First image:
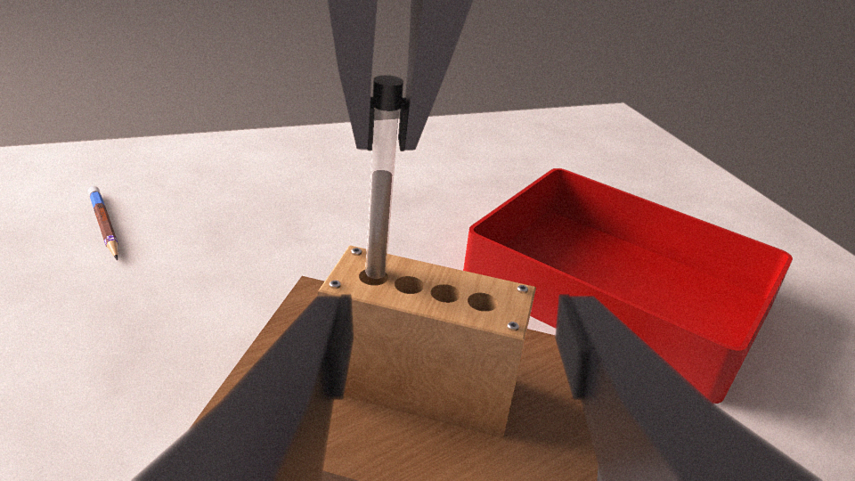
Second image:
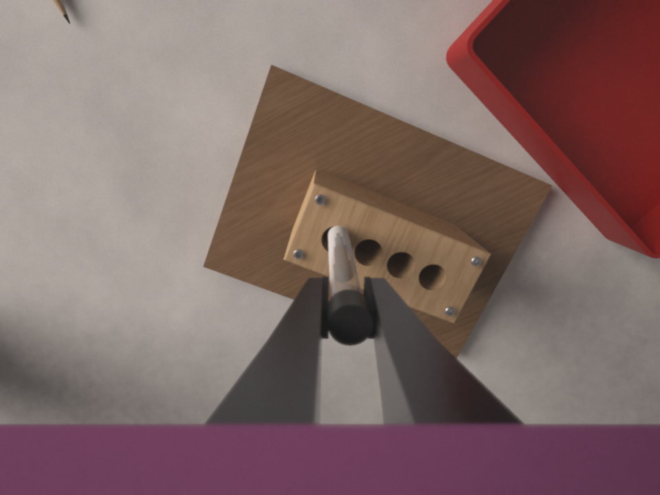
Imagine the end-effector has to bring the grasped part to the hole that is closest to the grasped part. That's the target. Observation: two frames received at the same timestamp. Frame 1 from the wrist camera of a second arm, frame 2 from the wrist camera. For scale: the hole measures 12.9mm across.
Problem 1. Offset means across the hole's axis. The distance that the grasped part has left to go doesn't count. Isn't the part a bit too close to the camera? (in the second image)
Yes
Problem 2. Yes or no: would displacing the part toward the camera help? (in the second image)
No
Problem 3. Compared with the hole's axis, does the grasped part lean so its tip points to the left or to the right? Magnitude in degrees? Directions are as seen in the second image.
0°
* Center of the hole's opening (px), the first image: (373, 276)
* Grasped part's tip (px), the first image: (375, 273)
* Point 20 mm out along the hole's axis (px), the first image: (375, 238)
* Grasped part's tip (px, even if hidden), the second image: (338, 235)
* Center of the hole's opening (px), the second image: (335, 240)
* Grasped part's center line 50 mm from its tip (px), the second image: (343, 273)
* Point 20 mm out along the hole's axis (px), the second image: (336, 253)
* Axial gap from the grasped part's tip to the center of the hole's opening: 0 mm
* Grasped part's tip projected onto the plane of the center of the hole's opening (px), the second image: (338, 235)
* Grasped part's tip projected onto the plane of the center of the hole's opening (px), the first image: (375, 273)
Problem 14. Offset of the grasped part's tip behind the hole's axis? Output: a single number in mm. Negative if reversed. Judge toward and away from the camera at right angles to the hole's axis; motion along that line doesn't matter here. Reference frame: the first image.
2
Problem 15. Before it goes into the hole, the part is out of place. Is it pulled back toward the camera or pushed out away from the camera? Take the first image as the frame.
Pushed out
